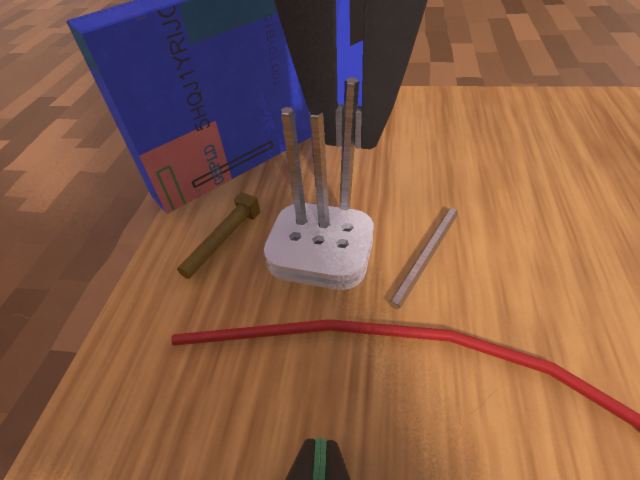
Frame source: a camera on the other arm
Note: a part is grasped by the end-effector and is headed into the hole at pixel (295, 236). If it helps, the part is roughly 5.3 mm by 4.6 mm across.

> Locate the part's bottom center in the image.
(344, 207)
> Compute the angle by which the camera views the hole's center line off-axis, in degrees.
44°
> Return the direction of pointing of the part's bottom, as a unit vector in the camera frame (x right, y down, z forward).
[0.02, 0.66, 0.75]
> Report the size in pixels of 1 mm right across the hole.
2.2
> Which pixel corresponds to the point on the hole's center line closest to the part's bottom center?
(295, 235)
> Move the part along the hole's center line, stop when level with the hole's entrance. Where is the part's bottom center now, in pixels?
(344, 207)
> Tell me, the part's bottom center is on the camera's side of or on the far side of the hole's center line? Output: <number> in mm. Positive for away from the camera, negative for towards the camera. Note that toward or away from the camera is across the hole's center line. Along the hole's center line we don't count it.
15.7
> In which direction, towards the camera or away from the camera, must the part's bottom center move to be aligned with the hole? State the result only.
Towards
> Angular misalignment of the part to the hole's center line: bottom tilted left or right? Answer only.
Left
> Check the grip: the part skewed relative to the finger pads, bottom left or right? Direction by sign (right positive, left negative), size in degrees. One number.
-3
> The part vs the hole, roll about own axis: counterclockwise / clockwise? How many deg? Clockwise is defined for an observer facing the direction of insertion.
0°
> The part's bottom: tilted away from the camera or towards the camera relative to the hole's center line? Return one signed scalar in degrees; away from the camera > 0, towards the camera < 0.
1
